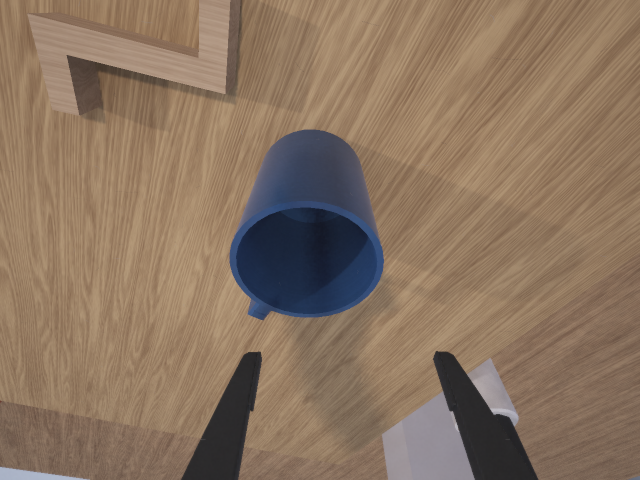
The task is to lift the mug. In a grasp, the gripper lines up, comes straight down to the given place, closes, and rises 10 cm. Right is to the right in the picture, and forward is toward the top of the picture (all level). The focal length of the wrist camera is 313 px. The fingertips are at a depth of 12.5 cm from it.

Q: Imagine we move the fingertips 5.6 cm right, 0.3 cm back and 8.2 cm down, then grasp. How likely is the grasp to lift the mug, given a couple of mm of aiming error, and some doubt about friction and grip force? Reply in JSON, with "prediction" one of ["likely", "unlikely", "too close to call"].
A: {"prediction": "unlikely"}
